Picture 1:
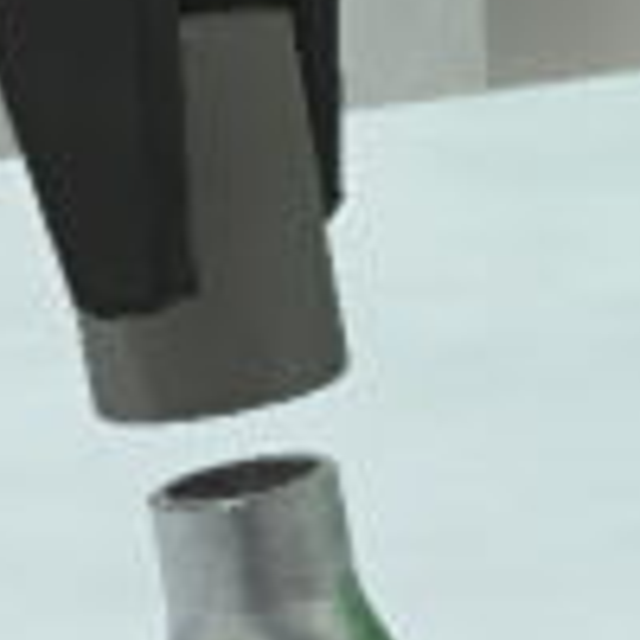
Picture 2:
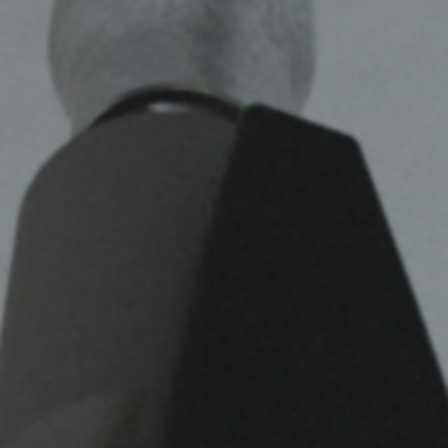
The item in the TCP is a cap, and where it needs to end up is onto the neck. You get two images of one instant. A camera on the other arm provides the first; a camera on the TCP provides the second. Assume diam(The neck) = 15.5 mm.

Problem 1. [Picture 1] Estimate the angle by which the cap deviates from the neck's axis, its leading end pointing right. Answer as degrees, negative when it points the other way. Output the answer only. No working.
0

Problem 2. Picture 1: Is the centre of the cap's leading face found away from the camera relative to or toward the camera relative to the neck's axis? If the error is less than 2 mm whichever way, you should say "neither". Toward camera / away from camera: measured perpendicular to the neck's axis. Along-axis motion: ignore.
neither
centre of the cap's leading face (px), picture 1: (223, 390)
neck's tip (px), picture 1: (242, 478)
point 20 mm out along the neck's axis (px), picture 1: (197, 236)
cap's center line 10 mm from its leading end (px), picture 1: (201, 269)
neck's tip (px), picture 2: (175, 182)
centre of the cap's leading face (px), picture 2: (170, 243)
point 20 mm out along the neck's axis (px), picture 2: (168, 356)
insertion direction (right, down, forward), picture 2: [0.12, -0.40, 0.91]
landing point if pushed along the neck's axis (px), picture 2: (173, 184)
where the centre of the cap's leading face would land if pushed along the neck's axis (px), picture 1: (239, 479)

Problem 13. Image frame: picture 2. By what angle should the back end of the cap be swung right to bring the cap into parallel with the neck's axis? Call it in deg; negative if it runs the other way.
0
